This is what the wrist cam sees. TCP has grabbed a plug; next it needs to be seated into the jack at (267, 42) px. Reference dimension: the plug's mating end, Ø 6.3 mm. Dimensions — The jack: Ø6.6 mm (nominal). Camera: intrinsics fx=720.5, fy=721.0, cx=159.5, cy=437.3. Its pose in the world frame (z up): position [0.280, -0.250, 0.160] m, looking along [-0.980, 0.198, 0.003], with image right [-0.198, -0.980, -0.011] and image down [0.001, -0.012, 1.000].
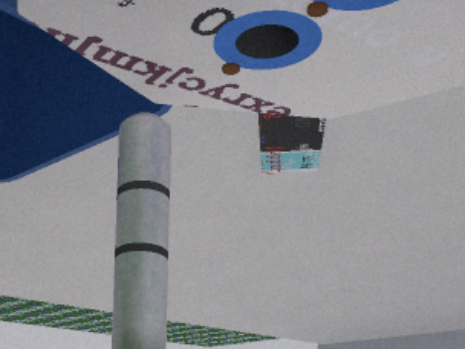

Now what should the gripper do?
Tilt the plug's tail end 8 degrees further from the camera, pivoting on its tip. Move the plug 14 mm to the right and 11 mm nearer to the camera. Then guide it straight in.

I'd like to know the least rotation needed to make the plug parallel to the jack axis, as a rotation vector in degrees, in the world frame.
[-1, -8, 0]

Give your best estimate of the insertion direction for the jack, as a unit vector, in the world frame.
[0.00, 0.00, -1.00]

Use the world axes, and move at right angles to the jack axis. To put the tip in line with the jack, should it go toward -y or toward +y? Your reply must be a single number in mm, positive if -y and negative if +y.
15

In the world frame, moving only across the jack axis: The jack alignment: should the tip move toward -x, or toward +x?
+x
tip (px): x=145, y=122
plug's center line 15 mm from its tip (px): x=142, y=241
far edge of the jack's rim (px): x=264, y=58
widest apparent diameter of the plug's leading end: 36 px
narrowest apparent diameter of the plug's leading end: 20 px
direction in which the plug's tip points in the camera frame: [0.03, -0.99, 0.13]
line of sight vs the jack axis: 62 degrees
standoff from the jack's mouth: 3 mm
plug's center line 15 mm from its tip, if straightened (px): x=144, y=246
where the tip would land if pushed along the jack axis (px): x=145, y=94
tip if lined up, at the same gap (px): x=266, y=74
